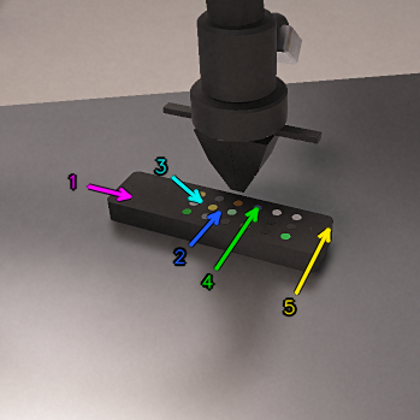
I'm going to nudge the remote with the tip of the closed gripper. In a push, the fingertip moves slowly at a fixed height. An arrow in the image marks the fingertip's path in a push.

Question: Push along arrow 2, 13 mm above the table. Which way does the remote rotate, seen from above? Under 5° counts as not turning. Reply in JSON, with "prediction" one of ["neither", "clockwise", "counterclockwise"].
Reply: {"prediction": "neither"}
